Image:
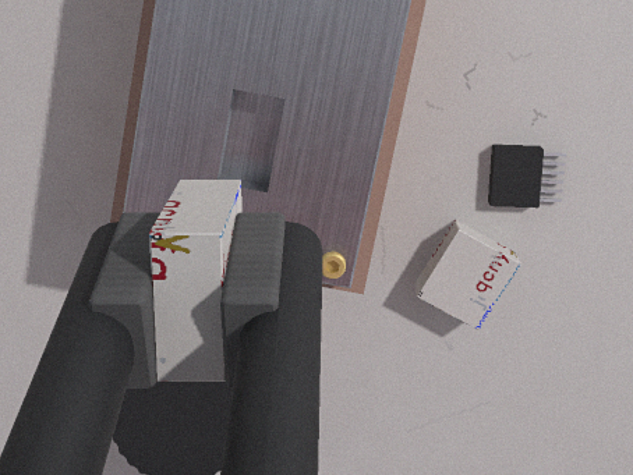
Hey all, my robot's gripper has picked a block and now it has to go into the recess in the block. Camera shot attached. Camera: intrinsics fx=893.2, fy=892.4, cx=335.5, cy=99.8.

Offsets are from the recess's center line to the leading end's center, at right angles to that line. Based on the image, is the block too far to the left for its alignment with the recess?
No
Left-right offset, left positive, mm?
-2 mm
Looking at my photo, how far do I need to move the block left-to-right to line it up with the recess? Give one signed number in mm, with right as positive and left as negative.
-2 mm
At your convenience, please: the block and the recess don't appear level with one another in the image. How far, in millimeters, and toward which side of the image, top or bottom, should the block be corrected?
Toward the bottom, 4 mm
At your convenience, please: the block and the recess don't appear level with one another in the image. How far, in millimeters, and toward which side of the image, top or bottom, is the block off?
Toward the top, 4 mm
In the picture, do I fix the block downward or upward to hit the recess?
Fix it downward in the picture.
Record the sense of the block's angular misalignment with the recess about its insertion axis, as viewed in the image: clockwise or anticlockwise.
anticlockwise
